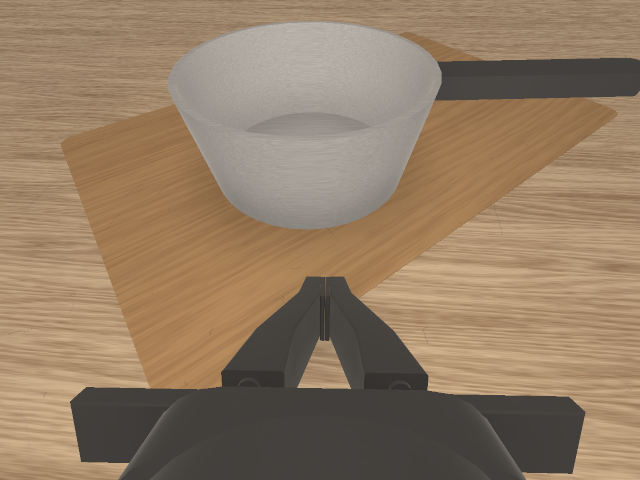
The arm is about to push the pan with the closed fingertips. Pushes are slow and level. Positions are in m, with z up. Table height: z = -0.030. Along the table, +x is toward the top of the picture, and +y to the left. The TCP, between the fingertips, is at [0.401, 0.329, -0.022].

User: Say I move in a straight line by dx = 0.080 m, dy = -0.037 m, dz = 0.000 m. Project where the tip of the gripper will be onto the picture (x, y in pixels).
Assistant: [380, 189]

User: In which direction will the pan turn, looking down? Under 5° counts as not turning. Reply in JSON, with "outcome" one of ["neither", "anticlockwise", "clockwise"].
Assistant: {"outcome": "anticlockwise"}

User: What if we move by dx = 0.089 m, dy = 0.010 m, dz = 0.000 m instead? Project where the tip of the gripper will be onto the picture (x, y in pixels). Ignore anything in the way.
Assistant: [308, 180]
